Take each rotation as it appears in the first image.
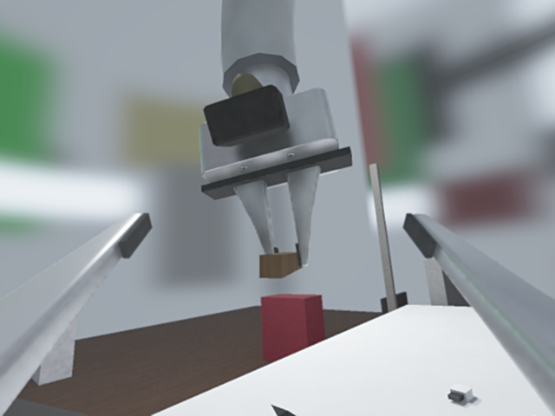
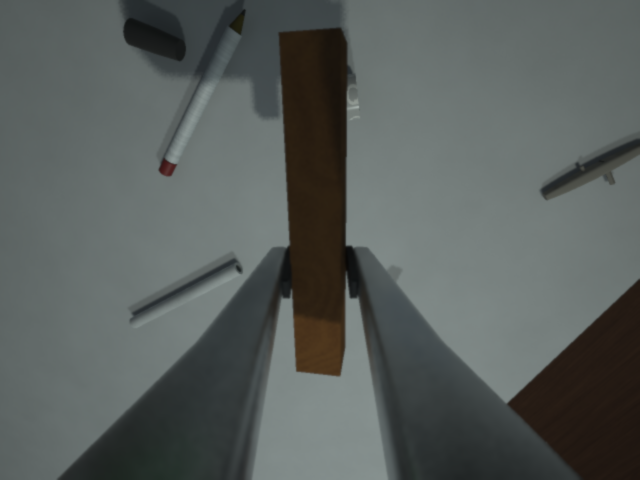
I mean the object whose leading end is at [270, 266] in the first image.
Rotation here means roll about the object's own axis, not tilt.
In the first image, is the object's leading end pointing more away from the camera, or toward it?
toward
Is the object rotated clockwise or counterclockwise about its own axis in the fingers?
clockwise
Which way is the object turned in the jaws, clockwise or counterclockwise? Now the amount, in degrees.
clockwise, 10°
